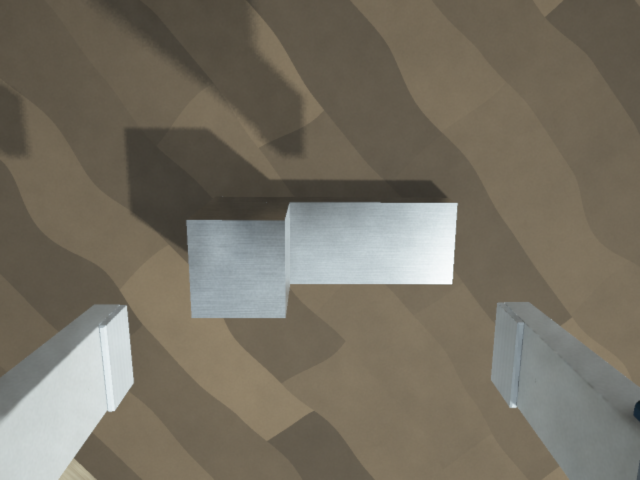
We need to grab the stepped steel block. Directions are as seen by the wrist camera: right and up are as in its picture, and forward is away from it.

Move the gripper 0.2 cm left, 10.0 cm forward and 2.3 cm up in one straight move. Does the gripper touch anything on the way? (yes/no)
yes
